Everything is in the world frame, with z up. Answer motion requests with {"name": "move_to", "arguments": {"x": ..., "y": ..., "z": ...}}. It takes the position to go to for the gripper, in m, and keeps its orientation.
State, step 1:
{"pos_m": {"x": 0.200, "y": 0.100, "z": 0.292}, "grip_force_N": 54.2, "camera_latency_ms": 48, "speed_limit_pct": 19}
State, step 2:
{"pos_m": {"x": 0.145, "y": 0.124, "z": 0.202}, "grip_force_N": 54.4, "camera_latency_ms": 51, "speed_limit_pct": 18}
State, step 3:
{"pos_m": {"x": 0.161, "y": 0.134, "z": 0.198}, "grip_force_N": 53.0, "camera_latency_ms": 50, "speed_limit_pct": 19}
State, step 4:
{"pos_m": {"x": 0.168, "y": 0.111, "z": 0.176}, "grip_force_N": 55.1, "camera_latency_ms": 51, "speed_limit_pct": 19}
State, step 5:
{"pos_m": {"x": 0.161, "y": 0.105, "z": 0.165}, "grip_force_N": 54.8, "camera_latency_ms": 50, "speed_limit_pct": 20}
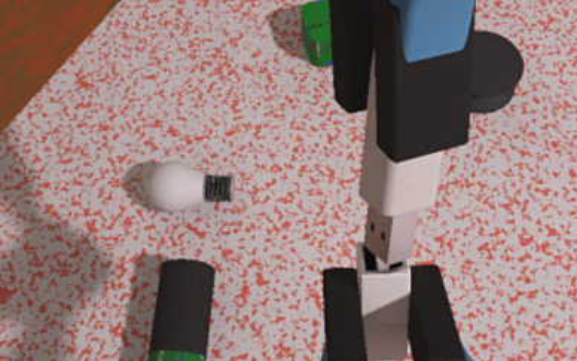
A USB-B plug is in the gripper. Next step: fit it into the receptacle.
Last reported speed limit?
20%
